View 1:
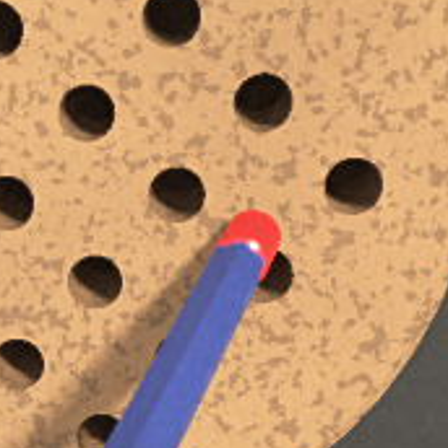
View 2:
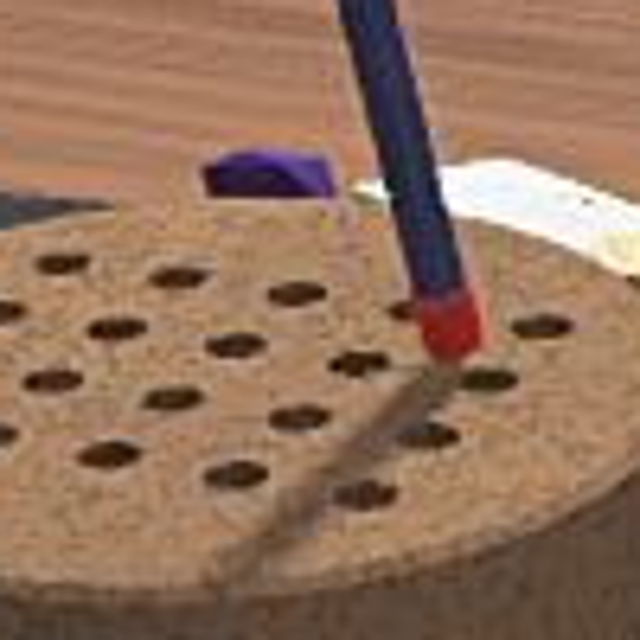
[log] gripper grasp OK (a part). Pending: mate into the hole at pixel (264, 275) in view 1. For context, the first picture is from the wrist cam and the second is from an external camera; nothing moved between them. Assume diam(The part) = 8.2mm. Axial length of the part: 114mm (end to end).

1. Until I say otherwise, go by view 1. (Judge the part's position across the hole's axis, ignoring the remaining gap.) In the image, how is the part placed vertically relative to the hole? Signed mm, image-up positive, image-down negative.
+7 mm
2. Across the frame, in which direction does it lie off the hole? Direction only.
left
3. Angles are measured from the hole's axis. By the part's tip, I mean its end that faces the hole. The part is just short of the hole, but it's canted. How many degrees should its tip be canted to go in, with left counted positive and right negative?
+13°
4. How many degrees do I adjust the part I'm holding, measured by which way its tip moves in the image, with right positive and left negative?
-13°
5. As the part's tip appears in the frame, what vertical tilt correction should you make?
Tip tilted down
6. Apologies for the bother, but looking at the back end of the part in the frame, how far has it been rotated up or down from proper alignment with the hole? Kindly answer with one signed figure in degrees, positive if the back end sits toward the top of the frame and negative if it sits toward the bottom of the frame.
-14°
